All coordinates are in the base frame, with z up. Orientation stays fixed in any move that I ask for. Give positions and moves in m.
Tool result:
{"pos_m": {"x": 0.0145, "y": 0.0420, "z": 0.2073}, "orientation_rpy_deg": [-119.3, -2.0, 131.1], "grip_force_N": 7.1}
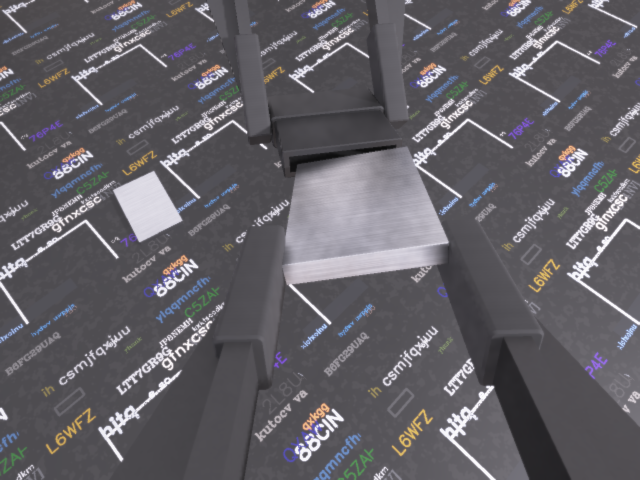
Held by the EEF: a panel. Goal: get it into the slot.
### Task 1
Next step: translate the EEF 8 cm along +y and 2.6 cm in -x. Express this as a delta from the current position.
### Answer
{"x": -0.0260, "y": 0.0800, "z": 0.0000}
